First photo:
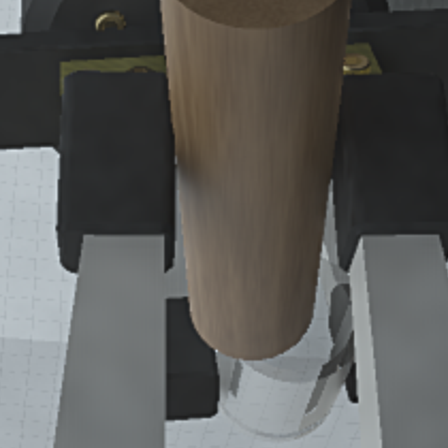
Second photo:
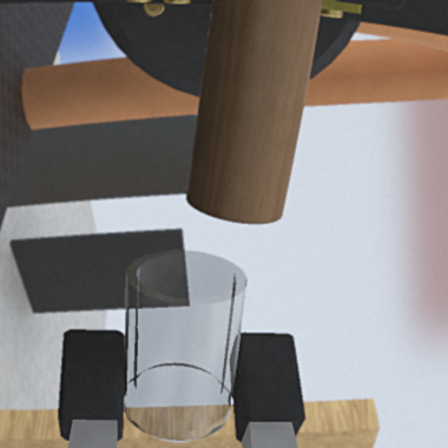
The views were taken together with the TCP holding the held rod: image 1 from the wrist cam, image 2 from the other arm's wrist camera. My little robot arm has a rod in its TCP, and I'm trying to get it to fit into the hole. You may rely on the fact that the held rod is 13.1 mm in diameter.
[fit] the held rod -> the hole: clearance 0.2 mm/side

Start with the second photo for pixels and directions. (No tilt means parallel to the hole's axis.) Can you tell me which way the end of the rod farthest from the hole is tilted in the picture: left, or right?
Right
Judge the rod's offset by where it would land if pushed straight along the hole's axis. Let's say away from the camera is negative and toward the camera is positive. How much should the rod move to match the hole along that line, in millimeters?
+3.0 mm
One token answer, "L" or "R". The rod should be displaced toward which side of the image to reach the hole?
L
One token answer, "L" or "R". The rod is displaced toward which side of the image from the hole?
R
